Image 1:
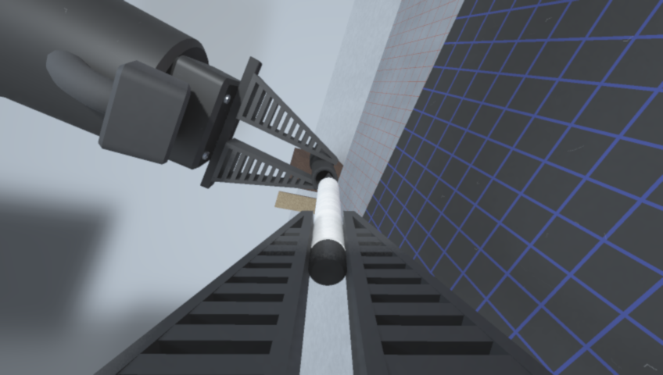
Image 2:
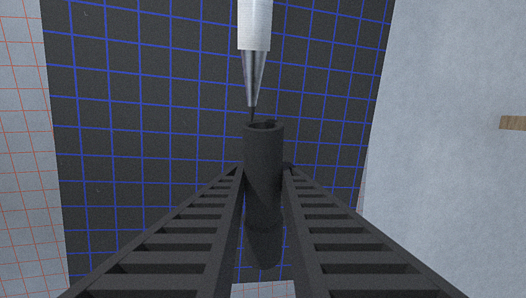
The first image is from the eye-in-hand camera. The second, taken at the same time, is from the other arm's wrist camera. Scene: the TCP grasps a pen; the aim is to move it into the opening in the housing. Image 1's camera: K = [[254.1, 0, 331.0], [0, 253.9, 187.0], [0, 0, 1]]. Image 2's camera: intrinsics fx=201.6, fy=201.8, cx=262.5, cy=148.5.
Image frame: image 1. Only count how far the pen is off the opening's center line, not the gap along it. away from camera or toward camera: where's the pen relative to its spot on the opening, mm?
toward camera, 3.2 mm
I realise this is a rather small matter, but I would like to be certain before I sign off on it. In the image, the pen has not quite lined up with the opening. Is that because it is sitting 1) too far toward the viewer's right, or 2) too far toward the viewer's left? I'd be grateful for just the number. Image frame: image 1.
1
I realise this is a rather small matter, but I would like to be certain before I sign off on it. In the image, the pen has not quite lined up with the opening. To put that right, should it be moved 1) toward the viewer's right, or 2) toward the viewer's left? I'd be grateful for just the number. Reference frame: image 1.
2
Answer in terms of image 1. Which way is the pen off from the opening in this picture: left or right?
right
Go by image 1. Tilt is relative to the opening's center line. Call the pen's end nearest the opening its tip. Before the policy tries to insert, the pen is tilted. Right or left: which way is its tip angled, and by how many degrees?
Right, 4 degrees
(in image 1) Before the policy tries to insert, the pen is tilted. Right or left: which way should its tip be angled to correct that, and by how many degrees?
Left, 4 degrees
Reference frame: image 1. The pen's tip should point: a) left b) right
a
